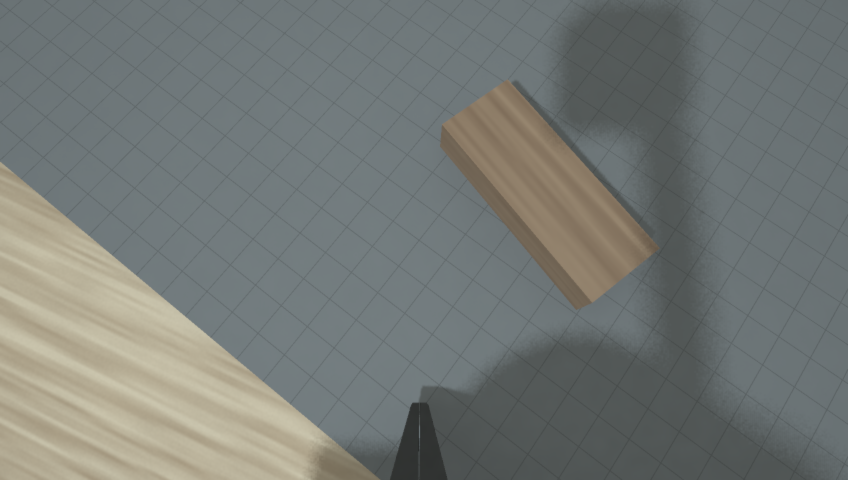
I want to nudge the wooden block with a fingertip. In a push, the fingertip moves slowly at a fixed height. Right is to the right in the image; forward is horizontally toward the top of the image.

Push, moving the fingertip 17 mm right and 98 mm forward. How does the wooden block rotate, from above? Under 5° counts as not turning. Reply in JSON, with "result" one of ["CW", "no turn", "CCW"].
{"result": "CW"}
